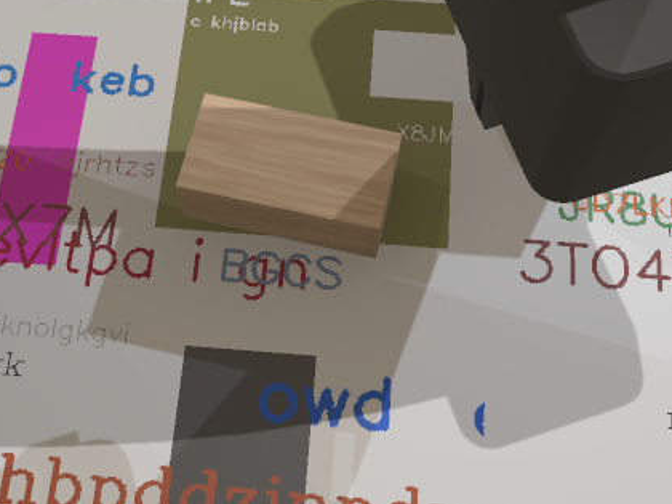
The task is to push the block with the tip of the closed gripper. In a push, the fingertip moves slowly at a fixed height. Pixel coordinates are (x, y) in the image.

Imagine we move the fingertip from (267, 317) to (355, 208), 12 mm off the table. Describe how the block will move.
It slides, and turns counterclockwise by about 30° (seen from above).
